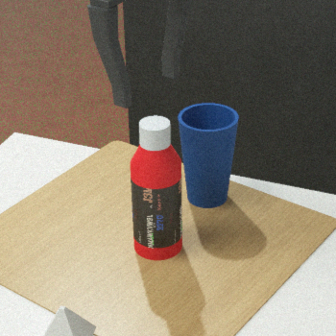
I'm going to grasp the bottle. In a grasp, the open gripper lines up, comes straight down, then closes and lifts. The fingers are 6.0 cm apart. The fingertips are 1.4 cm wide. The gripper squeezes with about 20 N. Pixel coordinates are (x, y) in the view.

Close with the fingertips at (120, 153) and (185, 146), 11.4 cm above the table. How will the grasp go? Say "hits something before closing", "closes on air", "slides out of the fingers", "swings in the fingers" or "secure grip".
secure grip
